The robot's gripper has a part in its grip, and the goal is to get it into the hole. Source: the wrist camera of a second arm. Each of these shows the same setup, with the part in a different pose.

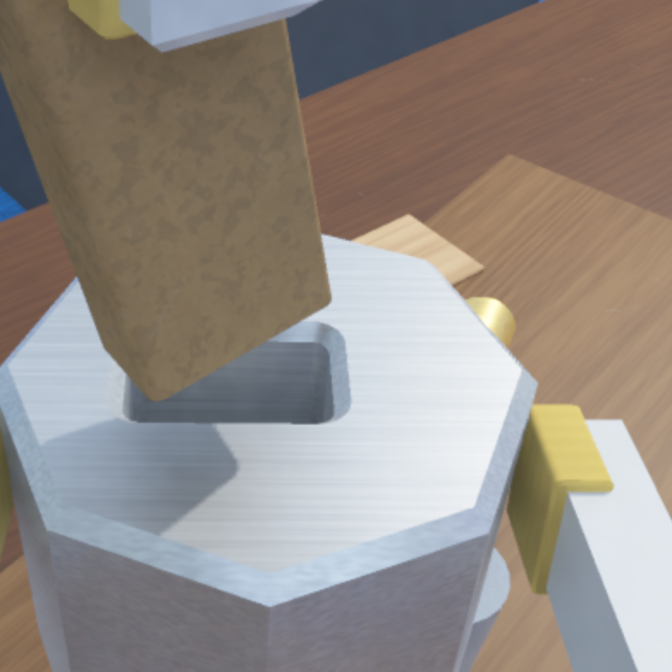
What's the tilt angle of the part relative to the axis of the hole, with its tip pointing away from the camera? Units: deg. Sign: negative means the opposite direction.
1.6
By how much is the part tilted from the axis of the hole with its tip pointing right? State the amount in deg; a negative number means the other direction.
11.4

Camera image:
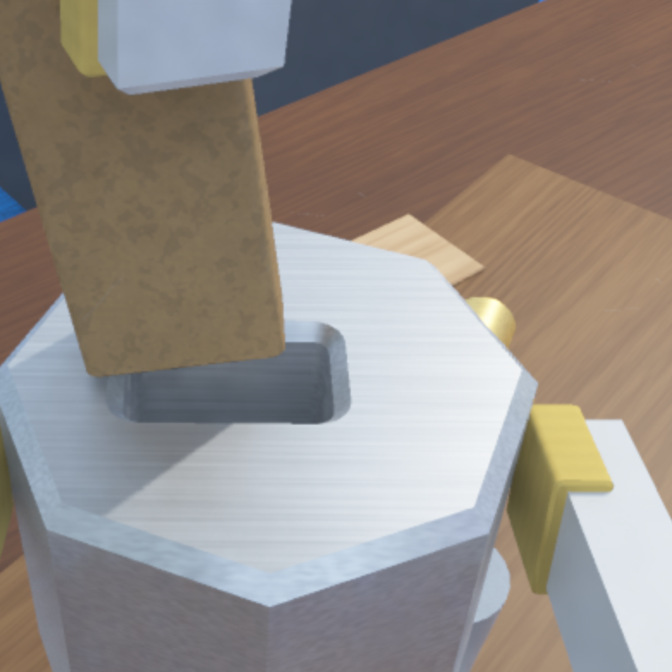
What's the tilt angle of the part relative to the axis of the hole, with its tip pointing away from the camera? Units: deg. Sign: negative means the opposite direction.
-3.7
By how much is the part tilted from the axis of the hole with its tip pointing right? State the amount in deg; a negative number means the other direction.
8.8

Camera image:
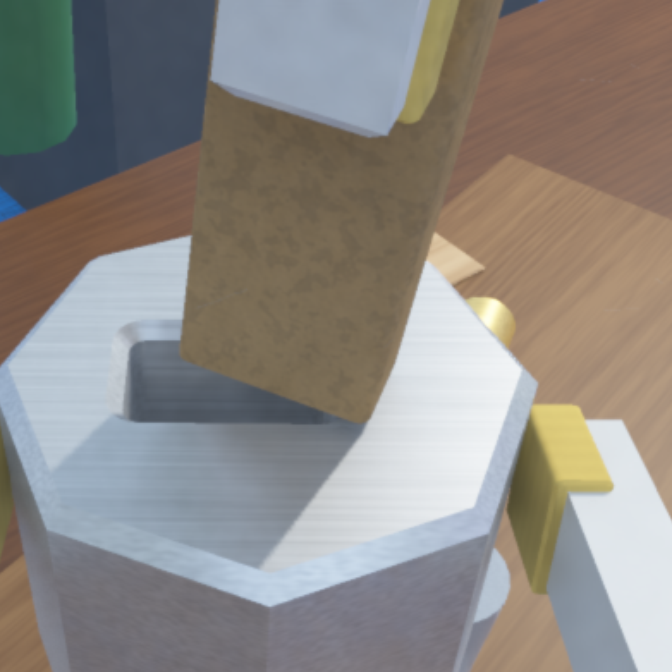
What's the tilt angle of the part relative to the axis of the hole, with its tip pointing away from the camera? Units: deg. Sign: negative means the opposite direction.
1.6
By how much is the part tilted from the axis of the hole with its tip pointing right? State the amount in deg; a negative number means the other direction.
-5.9

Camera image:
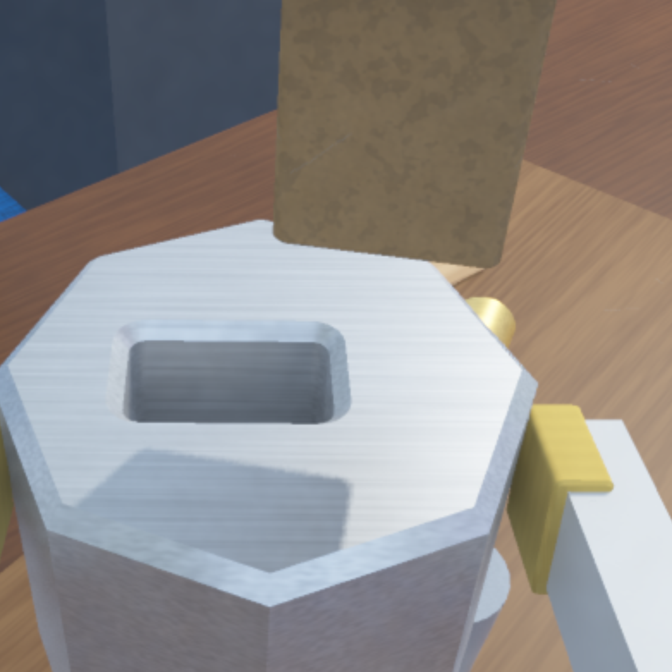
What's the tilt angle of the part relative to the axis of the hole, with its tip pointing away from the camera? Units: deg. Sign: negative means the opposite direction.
-0.1
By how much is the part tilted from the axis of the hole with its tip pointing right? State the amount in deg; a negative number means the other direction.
0.0

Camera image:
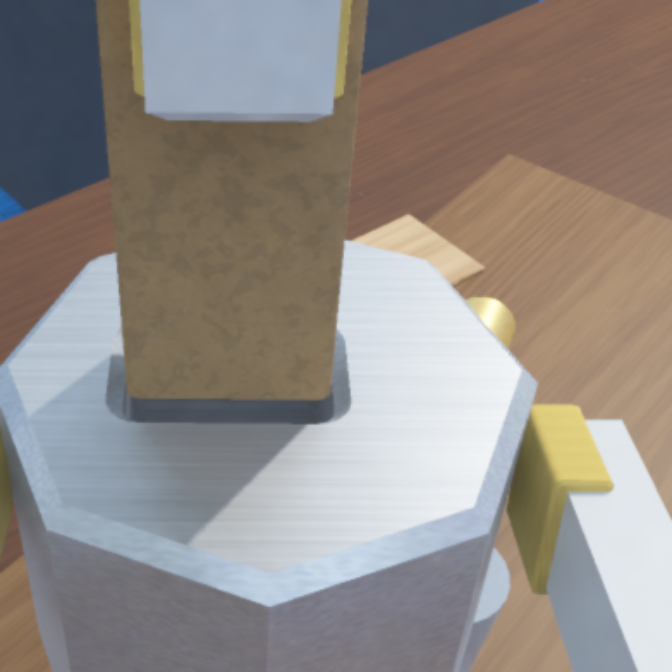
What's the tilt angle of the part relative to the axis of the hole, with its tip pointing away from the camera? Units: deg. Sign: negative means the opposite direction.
0.0
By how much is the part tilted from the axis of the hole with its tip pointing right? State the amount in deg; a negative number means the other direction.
0.0

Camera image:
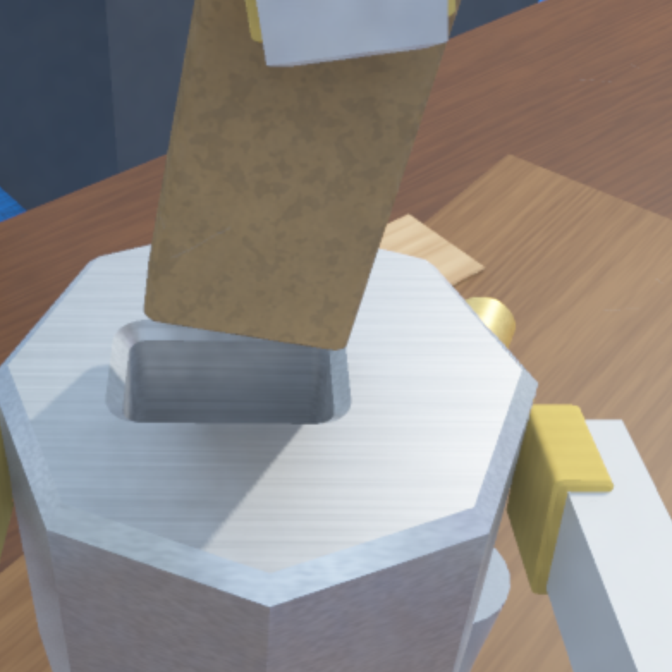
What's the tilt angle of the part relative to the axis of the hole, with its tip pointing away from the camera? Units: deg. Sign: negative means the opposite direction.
-4.5
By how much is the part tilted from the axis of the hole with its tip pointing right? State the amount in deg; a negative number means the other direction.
-10.8

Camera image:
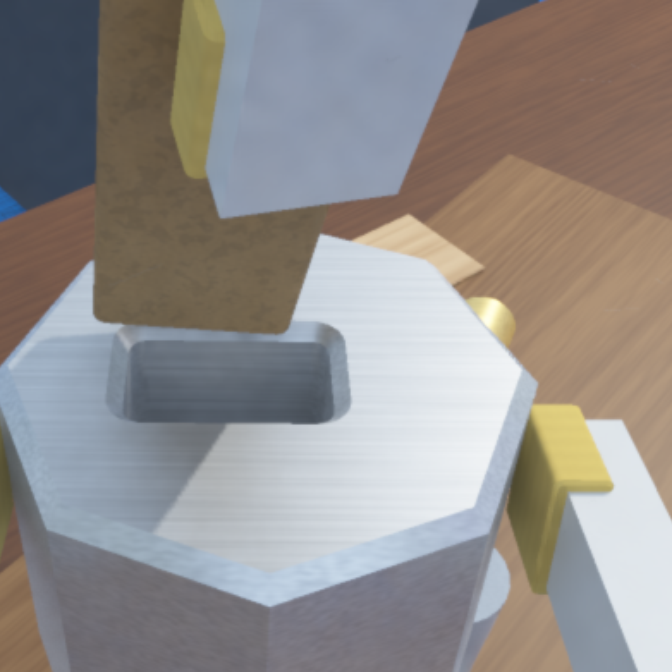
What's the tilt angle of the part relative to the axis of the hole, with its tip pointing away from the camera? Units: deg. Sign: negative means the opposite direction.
19.7
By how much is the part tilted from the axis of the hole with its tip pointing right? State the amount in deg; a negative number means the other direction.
-6.3

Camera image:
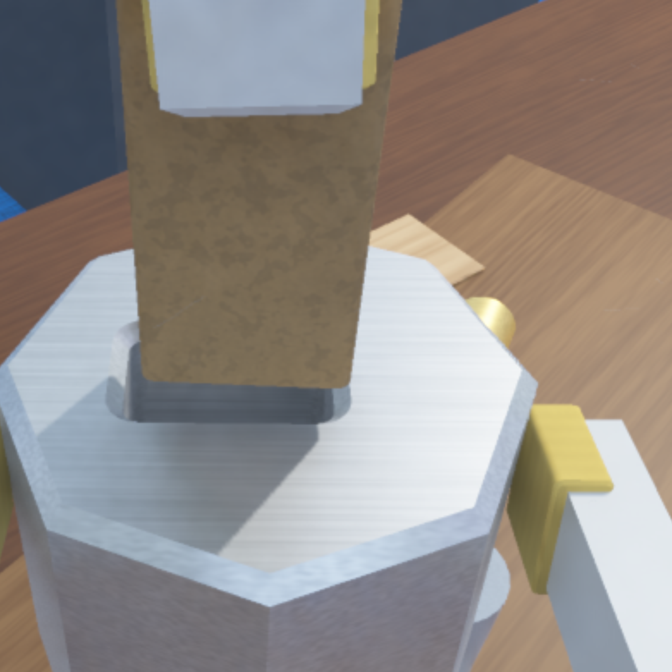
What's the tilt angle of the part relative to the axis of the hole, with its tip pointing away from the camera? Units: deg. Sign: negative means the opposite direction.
4.4
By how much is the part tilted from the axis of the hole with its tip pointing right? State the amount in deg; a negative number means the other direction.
-0.3
